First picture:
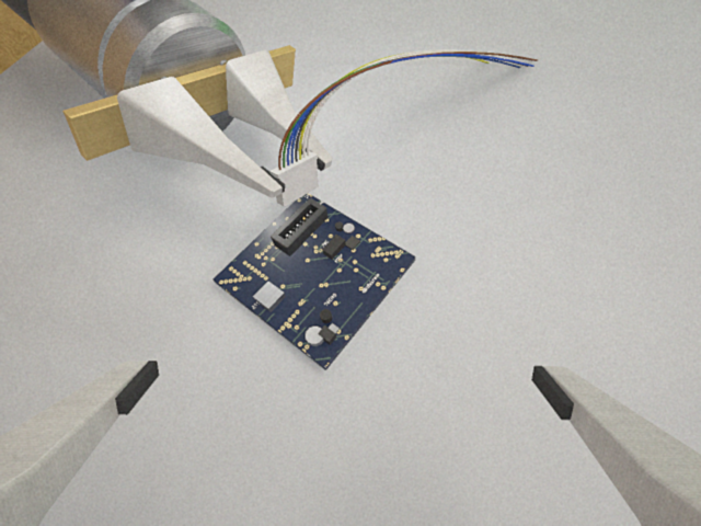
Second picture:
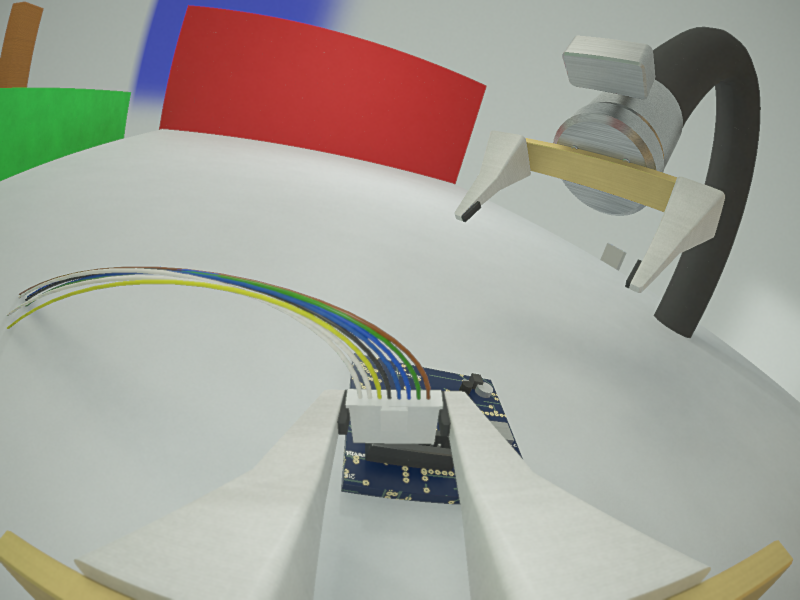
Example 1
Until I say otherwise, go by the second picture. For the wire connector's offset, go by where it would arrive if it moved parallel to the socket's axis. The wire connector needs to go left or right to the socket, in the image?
Right
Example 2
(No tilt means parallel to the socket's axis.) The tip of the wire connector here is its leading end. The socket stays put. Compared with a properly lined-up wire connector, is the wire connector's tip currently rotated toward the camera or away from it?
The tip is rotated 13° away from the camera.
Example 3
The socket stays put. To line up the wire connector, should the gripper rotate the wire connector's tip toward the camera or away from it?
Rotate the tip 13° toward the camera.
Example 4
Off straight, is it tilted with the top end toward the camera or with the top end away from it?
Top toward
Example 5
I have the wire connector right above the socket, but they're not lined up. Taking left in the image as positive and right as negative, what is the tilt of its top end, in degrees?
11°
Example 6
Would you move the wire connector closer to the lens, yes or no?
No
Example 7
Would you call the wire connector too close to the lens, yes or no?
Yes
